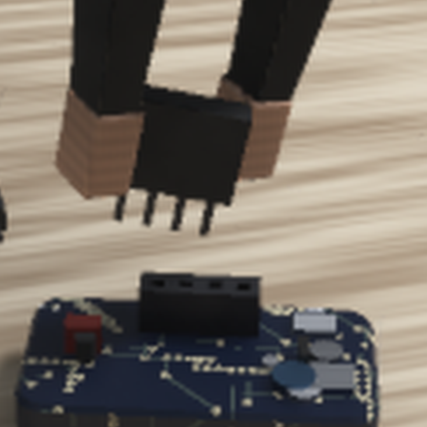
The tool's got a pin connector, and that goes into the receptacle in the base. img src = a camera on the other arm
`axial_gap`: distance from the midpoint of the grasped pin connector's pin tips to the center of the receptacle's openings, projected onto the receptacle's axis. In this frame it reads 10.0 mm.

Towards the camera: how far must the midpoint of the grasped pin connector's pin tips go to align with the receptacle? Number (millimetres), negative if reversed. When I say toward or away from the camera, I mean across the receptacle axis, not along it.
3
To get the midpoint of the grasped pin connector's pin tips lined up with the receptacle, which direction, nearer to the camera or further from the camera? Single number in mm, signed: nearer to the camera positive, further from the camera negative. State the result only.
3
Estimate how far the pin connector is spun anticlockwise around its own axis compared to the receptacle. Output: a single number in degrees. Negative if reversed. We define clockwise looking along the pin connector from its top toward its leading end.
3.8
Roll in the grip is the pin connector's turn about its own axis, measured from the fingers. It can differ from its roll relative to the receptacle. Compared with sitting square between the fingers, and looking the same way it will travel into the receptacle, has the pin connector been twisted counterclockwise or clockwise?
clockwise
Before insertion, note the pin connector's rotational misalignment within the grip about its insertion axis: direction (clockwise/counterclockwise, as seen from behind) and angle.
Clockwise, 29.9°
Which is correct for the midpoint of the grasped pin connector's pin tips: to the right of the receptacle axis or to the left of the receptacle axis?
Left
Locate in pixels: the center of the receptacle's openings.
[200, 283]
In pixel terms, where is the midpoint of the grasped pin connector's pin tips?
[160, 226]
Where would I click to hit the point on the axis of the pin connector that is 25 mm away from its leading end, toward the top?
[189, 100]
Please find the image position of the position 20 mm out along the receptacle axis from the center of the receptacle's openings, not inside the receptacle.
[203, 184]
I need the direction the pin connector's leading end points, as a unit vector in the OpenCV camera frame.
[-0.24, 0.79, 0.56]
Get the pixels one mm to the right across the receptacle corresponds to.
5.6
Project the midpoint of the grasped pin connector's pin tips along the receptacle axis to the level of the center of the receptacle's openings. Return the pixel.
[160, 274]
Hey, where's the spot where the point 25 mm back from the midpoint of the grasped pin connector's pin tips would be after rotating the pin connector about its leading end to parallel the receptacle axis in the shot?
[161, 95]
